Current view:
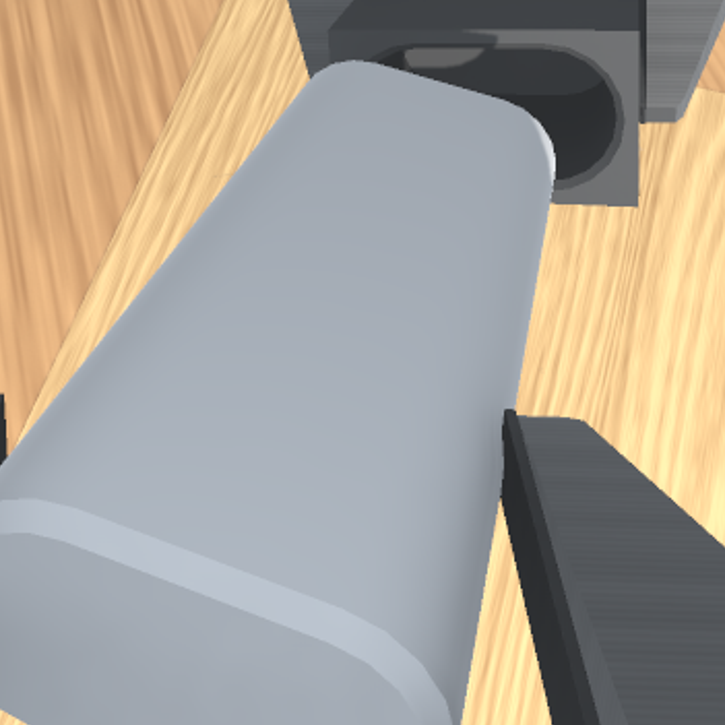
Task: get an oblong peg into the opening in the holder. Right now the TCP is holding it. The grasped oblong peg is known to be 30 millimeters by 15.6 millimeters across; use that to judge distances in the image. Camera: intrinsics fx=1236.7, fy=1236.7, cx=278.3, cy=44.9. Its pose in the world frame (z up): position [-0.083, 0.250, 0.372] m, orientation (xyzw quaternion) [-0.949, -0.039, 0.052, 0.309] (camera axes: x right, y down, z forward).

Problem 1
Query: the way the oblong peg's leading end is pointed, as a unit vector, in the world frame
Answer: [0.14, 0.79, -0.59]
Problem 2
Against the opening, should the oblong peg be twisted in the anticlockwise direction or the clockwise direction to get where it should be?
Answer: anticlockwise
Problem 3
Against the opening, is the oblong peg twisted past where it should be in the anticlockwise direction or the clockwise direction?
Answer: clockwise
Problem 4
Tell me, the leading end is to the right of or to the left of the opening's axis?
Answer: Left
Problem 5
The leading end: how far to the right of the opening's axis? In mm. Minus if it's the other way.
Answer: -5
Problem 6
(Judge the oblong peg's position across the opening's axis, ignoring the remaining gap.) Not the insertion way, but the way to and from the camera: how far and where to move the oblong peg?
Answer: 2 mm closer to the camera
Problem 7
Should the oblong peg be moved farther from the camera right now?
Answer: No
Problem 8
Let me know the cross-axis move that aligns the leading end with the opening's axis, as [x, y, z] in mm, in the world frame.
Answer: [5.5, -0.2, 1.0]
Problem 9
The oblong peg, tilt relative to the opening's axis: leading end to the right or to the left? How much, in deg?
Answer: 0 degrees
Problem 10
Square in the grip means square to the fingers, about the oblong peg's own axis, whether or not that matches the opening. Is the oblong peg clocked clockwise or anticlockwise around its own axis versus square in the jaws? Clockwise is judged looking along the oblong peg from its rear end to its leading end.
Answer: Clockwise
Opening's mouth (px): (480, 117)
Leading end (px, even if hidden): (423, 140)
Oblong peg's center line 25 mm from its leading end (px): (380, 234)
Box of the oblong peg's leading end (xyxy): [307, 69, 544, 211]
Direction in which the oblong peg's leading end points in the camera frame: [0.27, -0.28, 0.92]
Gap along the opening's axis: 8 mm
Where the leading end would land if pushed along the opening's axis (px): (433, 118)
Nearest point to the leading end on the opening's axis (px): (472, 140)
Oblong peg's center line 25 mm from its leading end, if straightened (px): (380, 234)
